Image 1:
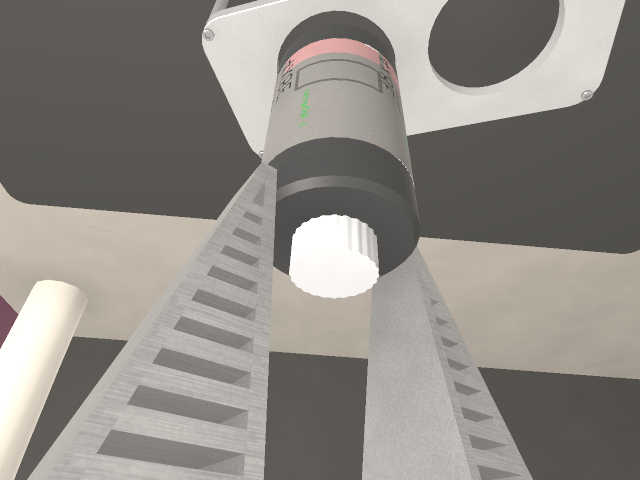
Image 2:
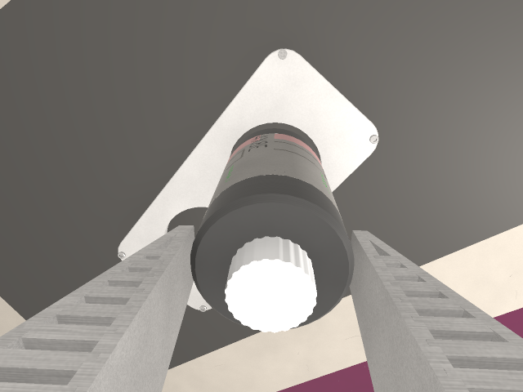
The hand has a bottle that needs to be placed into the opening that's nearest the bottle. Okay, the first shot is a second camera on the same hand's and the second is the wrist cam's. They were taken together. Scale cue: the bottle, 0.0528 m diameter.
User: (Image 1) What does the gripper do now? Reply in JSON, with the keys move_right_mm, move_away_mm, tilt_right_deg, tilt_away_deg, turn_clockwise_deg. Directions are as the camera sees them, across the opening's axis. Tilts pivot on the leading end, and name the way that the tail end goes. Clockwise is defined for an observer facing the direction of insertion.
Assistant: {"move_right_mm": -0.4, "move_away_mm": -0.1, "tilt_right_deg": 0, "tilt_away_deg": 0, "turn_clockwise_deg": 0}
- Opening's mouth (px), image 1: (336, 72)
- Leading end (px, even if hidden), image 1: (336, 82)
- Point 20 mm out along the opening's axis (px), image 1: (335, 97)
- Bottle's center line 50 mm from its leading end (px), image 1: (335, 156)
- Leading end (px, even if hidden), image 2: (273, 174)
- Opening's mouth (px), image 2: (274, 169)
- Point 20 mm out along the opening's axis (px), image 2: (274, 181)
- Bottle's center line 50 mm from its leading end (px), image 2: (272, 214)
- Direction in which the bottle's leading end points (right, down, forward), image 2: [0.04, -0.40, 0.92]
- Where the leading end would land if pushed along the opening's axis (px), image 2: (274, 169)
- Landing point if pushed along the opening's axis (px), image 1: (337, 73)
